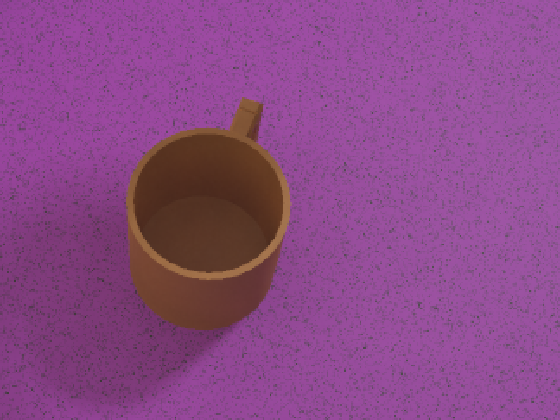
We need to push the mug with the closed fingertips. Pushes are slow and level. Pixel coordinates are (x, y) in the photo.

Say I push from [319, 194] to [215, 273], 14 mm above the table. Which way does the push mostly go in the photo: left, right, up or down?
left

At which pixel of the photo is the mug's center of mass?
[208, 227]

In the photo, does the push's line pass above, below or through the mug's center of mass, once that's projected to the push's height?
Below it

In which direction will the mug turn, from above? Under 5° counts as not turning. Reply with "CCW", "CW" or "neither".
CW
